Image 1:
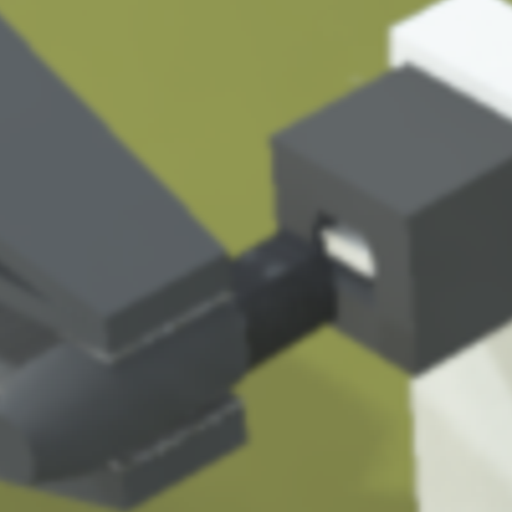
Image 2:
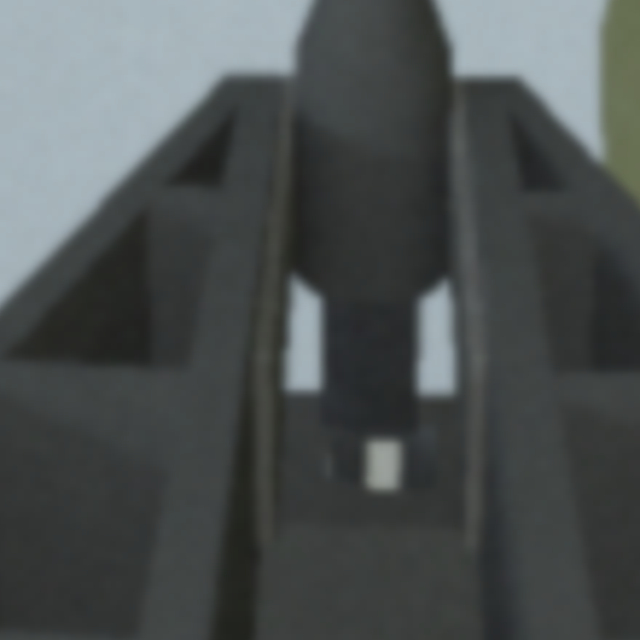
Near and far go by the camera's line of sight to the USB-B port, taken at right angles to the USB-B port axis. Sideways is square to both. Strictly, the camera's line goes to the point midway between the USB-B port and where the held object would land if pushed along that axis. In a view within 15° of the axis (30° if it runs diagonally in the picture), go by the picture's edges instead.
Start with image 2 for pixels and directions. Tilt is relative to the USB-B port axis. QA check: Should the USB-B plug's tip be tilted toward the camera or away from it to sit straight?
The tip should be tilted 2° away from the camera.
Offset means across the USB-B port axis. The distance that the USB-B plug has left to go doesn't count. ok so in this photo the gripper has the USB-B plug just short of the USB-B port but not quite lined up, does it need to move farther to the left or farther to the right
farther to the right
